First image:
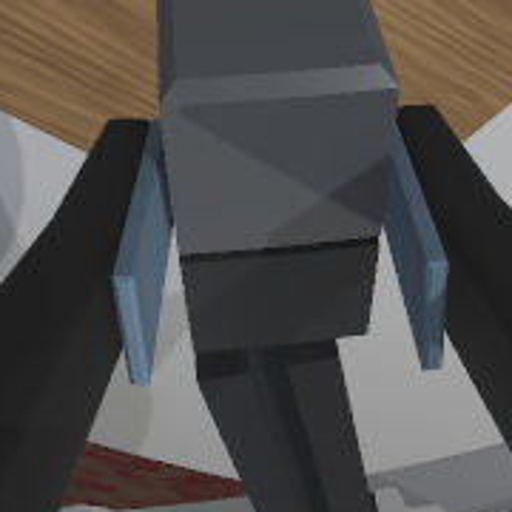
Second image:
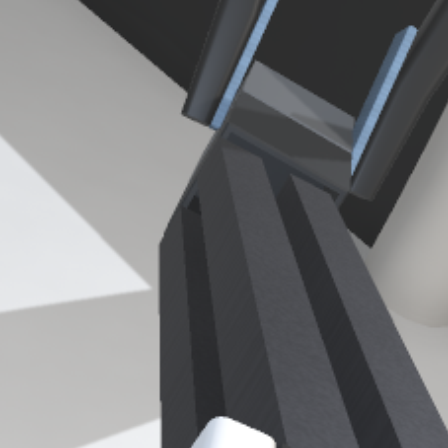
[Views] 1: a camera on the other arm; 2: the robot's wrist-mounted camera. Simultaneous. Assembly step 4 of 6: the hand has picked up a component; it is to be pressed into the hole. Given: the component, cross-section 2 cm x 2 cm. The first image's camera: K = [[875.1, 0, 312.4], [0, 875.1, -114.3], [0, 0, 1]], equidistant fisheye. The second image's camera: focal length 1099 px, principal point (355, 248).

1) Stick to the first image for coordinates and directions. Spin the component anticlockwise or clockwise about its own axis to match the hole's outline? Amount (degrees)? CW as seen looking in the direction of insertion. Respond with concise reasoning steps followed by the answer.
Across its tip, its midline runs from (192, 327) to (328, 303)
Matched to the hole, that would run from (192, 327) to (328, 303)
So it's rolled about 0°
Answer: 0 deg

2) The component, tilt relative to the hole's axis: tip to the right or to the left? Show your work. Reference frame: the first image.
Tip at (260, 316)
50 mm back along its center line: (308, 469)
If it were straight, that would be at (265, 449)
The difference has a component of 41.5 px to the right
At about 5.39 px/mm, that's 41.5 / 5.39 = 7.7 mm
Its tail end leans asin(7.7 / 50) = 9° that way, so its tip points to the left
Answer: Left

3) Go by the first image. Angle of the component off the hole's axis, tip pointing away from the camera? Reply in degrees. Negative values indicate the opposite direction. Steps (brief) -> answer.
Tip at (260, 316)
50 mm back along its center line: (308, 469)
If it were straight, that would be at (265, 449)
The difference has a component of 23.8 px nearer to the camera
At about 4.63 px/mm, that's 23.8 / 4.63 = 5.1 mm
Its tail end leans asin(5.1 / 50) = 6° that way, so its tip points further from the camera
Answer: 6

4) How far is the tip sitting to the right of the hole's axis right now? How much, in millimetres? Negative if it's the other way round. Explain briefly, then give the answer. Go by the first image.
Tip at (260, 316), hole at (270, 277)
Gap along the axis ≈ 8.1 mm
Pushed straight in, it lands at (259, 285)
Its miss has a component of 11.4 px to the left
Scale that way ≈ 7.24 px/mm
Offset = 11.4 / 7.24 = 1.6 mm
Answer: -1.6

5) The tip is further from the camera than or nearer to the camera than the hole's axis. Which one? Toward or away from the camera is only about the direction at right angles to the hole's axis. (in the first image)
Nearer

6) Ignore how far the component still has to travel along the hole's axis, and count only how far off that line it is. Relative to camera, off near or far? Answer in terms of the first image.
Near
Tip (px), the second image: (244, 219)
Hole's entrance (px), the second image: (255, 213)
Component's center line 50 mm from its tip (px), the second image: (277, 356)
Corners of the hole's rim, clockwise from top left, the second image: (230, 131), (339, 193), (278, 290), (172, 232)
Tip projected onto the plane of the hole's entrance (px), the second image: (250, 202)

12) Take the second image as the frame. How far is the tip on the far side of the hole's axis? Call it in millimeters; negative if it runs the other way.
-1.6

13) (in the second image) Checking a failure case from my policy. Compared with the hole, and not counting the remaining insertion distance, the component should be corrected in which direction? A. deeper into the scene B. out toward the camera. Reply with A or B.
A
